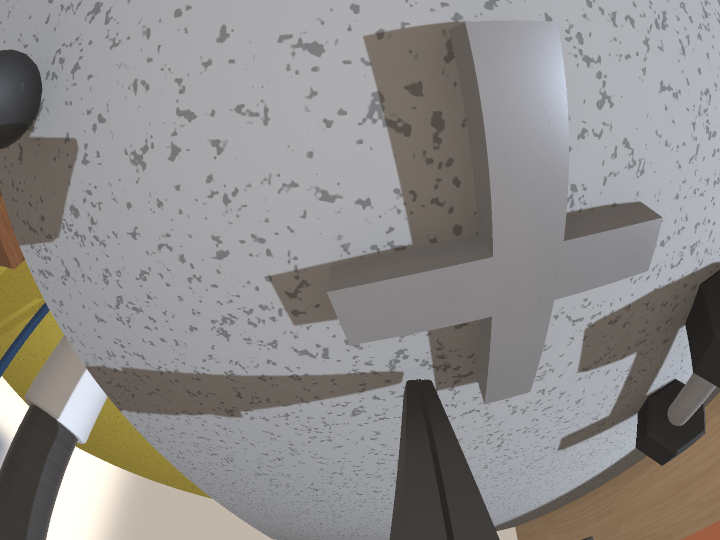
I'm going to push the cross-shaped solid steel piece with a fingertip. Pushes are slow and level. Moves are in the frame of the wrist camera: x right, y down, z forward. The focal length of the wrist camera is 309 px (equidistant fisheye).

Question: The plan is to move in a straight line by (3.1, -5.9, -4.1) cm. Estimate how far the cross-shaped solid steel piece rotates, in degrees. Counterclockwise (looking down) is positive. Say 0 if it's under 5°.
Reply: 0

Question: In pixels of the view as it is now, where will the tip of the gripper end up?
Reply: (545, 231)

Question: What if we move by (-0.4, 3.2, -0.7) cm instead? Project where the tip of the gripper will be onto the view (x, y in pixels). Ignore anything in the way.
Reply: (407, 457)

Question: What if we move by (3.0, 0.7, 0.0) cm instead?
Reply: (482, 395)
